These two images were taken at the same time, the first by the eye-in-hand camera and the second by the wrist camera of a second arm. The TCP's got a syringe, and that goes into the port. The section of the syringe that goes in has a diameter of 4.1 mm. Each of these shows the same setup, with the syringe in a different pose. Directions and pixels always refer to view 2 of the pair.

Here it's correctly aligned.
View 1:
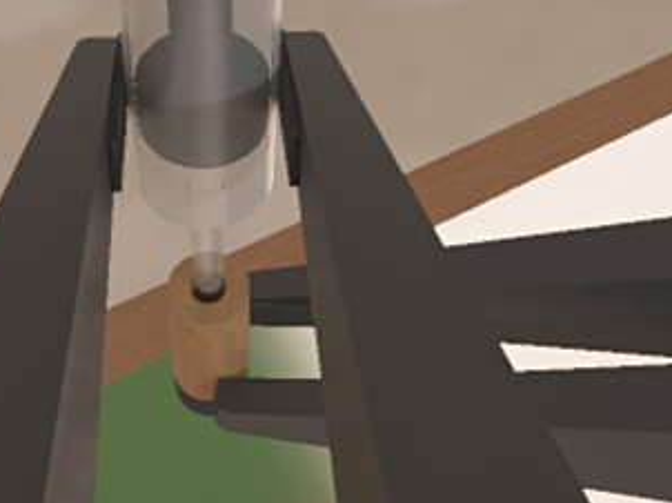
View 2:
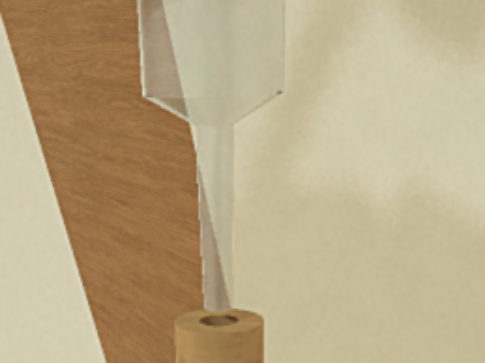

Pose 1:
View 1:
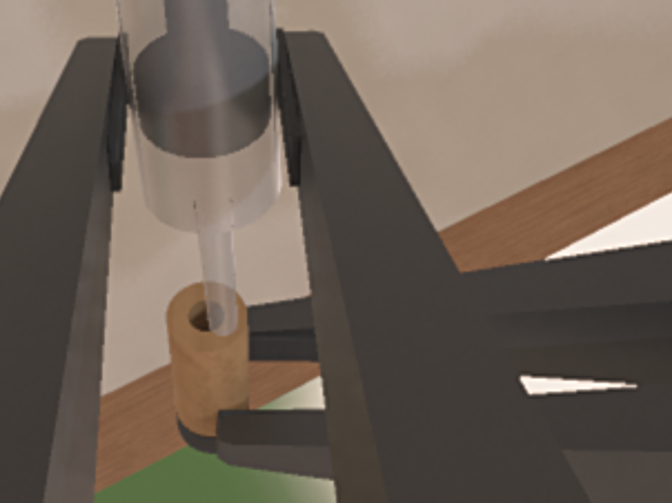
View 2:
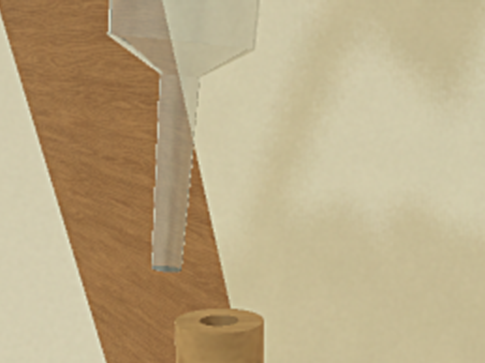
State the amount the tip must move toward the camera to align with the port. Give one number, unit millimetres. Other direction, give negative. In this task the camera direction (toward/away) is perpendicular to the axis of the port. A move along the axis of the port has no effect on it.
-2
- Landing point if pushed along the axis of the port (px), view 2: [169, 326]
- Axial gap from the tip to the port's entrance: 6 mm

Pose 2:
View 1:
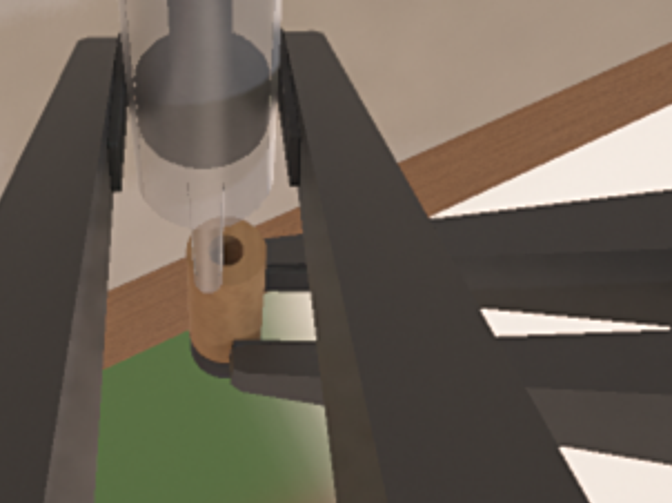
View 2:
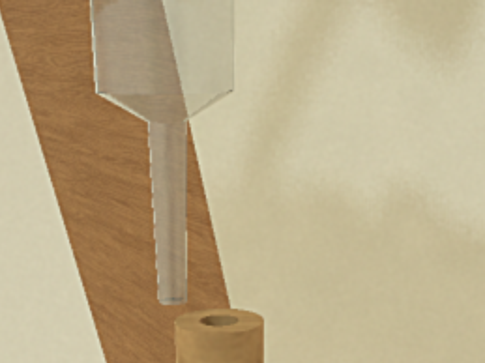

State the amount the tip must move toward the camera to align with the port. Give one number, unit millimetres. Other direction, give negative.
2
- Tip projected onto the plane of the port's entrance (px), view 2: [173, 315]
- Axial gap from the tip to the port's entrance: 2 mm

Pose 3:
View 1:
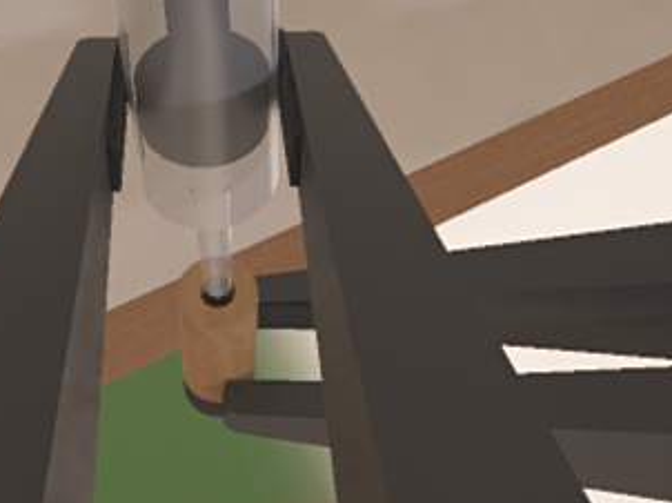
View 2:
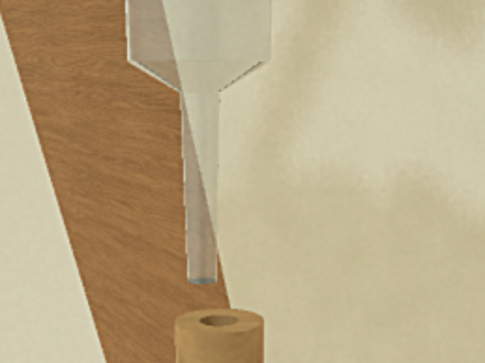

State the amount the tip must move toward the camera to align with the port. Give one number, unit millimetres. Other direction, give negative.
0
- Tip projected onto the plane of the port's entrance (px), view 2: [203, 320]
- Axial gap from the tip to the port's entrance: 5 mm

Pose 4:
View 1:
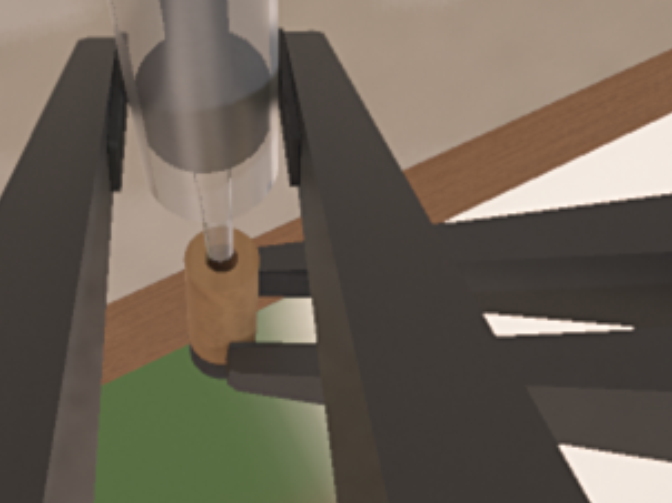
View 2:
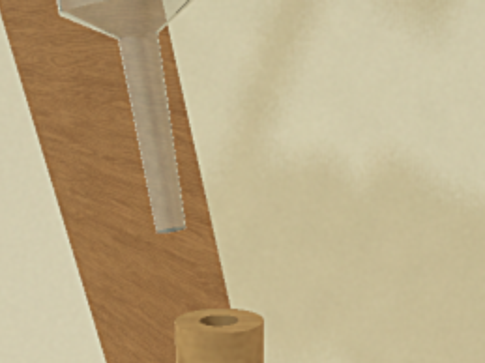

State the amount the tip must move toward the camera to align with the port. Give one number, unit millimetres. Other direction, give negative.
0
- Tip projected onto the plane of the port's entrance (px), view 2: [175, 320]
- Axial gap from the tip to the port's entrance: 10 mm

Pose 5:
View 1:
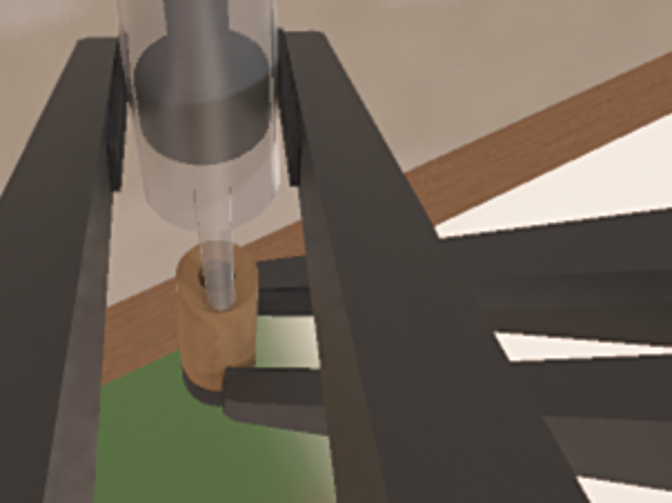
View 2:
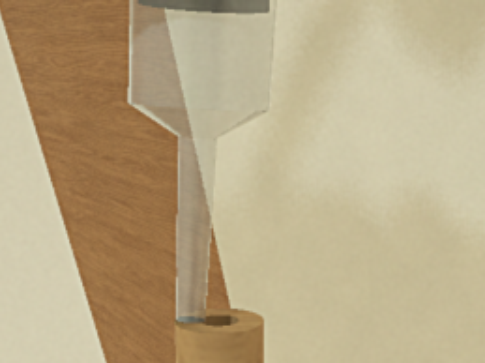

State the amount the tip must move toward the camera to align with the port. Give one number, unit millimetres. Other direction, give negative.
0
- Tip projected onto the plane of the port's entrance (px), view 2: [190, 322]
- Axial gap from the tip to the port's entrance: 0 mm
